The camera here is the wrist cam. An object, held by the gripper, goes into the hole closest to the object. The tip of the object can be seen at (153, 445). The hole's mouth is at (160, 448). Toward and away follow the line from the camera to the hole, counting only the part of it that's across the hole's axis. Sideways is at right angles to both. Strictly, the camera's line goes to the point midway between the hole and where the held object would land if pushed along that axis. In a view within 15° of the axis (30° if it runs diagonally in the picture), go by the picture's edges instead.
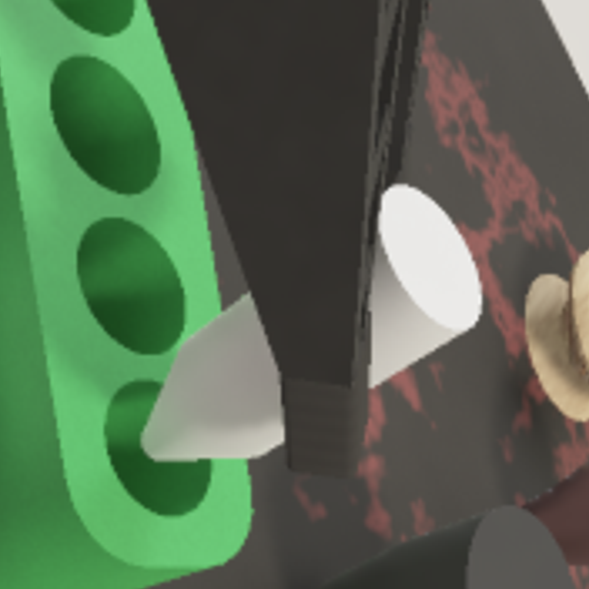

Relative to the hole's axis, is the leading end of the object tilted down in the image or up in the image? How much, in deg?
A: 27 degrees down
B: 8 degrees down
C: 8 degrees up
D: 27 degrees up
B
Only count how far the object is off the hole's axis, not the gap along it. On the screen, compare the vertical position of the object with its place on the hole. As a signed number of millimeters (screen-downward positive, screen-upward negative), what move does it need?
+0.6 mm
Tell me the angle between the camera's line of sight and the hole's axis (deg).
45
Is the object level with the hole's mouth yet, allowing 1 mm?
Yes
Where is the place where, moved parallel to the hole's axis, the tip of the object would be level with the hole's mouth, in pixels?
(151, 446)
